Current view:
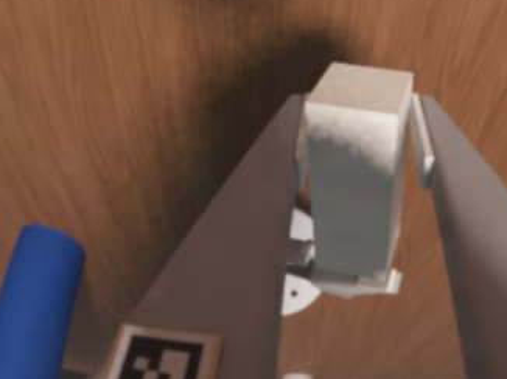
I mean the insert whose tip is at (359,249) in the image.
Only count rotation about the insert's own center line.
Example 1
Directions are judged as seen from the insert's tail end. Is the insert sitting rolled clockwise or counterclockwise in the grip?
clockwise
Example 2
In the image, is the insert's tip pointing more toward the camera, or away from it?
away
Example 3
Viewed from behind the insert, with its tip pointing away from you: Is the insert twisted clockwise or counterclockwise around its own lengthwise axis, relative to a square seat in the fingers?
clockwise
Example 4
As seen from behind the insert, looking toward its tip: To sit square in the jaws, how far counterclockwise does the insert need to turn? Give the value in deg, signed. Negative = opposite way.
+15.4
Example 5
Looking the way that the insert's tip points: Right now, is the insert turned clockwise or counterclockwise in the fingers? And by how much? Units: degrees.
15.4° clockwise
